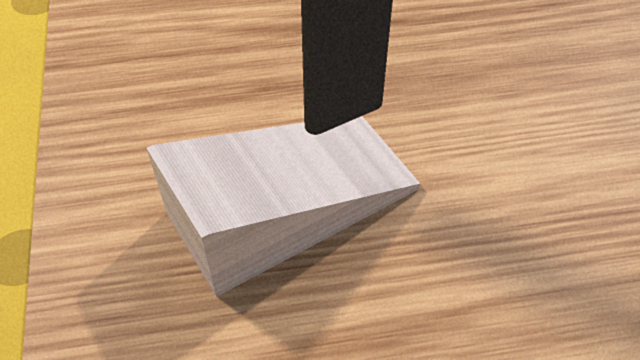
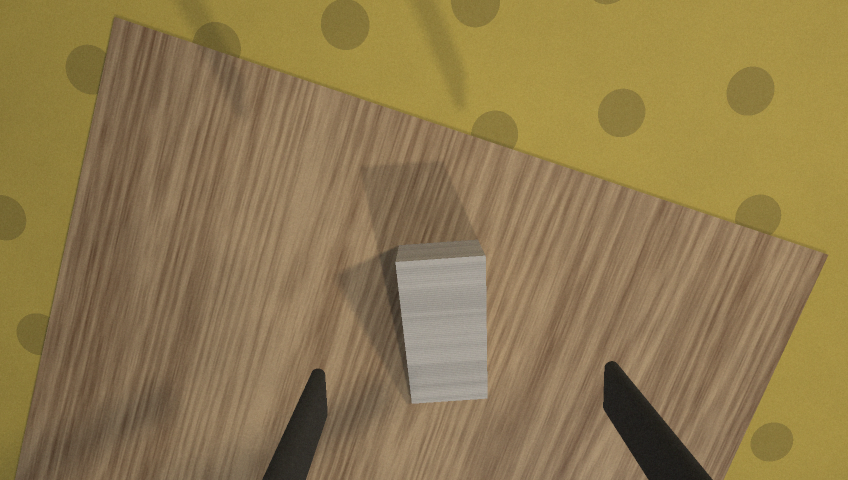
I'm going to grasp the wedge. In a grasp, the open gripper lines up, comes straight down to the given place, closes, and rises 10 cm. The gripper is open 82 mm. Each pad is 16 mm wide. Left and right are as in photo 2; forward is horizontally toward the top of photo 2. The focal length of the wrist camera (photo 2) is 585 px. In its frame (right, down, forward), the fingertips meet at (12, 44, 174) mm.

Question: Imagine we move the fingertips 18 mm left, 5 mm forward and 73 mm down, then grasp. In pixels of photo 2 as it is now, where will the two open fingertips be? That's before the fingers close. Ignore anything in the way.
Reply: (311, 304) and (507, 299)

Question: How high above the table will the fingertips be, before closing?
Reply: 11 mm

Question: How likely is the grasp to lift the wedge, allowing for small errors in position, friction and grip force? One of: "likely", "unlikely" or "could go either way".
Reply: likely
